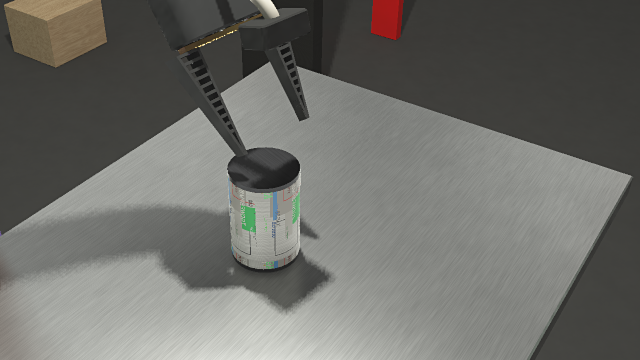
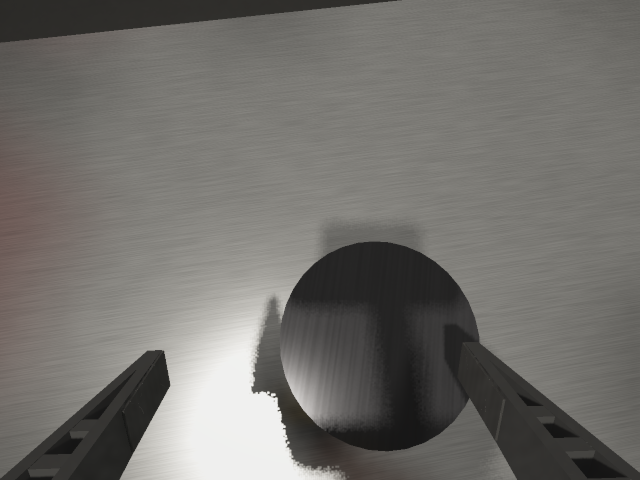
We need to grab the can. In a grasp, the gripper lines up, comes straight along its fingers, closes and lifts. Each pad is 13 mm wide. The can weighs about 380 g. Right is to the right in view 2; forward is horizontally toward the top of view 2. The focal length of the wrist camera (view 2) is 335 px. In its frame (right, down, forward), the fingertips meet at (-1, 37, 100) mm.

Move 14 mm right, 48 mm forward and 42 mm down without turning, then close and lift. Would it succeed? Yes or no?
No

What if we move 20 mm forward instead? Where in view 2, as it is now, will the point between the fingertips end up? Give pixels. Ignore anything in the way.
(315, 296)

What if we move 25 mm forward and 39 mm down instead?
(315, 295)

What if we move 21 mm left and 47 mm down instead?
(265, 356)

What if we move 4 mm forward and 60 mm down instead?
(315, 346)

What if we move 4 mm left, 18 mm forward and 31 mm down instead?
(304, 310)
